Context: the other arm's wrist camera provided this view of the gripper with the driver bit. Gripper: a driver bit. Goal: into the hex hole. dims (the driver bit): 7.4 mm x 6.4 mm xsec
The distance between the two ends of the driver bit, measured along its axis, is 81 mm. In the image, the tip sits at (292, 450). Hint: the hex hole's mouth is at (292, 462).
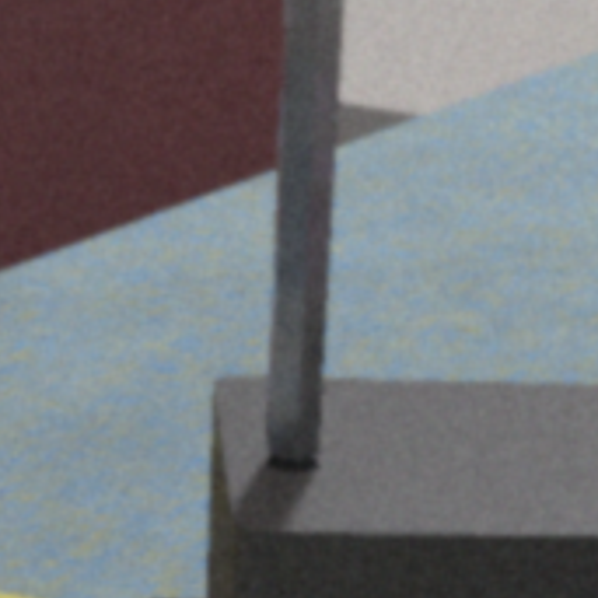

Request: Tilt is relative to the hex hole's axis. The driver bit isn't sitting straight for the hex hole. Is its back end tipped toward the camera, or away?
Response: Toward
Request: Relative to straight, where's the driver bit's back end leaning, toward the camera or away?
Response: It's leaning toward the camera.
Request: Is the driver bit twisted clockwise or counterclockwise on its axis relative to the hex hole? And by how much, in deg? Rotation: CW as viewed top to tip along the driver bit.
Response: Hard to tell from this view: probably between 7 deg clockwise and 21 deg counterclockwise. I'd look again from closer, or from another side.
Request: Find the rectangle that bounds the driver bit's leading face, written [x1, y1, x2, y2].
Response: [269, 439, 315, 461]
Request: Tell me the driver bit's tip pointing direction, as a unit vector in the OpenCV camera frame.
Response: [-0.08, 0.86, 0.50]
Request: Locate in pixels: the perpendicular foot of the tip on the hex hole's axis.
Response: (292, 450)
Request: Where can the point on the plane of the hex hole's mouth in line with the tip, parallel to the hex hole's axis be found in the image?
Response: (291, 462)
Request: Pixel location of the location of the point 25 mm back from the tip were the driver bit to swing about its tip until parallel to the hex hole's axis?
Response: (301, 258)
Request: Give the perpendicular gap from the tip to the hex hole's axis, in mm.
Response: 0.1
